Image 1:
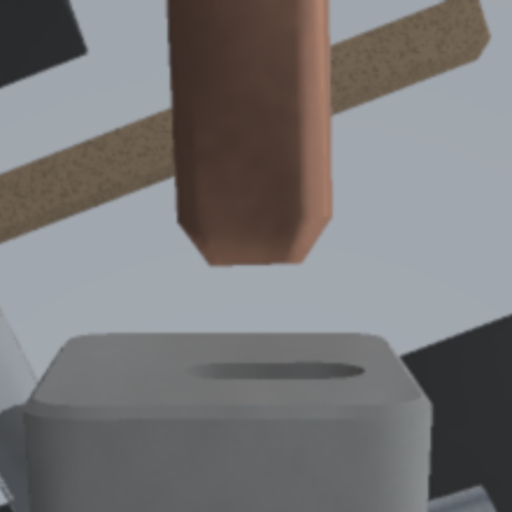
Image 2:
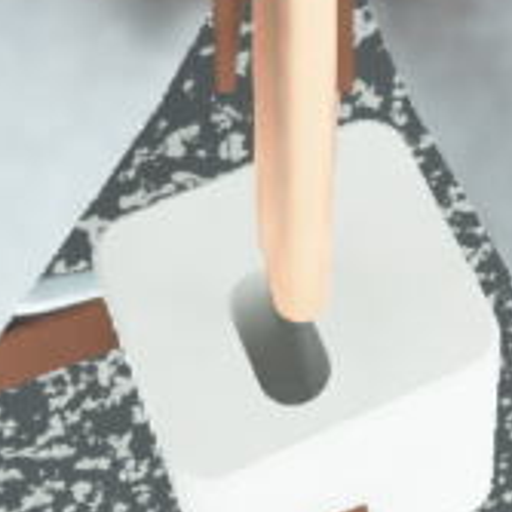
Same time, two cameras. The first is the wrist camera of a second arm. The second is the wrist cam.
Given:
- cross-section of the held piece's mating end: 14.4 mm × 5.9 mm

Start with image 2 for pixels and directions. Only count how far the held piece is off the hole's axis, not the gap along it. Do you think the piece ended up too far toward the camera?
No
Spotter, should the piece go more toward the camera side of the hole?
Yes
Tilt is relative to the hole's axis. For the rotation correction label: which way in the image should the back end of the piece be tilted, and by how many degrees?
Left, 4.7°
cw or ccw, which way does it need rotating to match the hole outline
ccw
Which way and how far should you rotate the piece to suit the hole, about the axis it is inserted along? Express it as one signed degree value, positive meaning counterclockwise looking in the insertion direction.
+8.7°
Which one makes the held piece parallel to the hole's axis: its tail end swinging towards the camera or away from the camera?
towards
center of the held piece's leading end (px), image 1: (255, 264)
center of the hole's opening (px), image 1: (274, 370)
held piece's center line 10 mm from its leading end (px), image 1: (252, 149)
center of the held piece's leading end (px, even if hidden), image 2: (291, 278)
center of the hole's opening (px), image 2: (278, 335)
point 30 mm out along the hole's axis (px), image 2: (257, 218)
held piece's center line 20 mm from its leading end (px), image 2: (292, 185)
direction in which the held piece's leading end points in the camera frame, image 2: [-0.03, 0.67, 0.74]
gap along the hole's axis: 0.0092 m
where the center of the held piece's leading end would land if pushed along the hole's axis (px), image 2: (296, 312)
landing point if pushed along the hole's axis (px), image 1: (255, 365)
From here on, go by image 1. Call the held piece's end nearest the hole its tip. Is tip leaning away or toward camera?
toward
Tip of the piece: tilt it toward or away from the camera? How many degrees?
Away, 5.2°
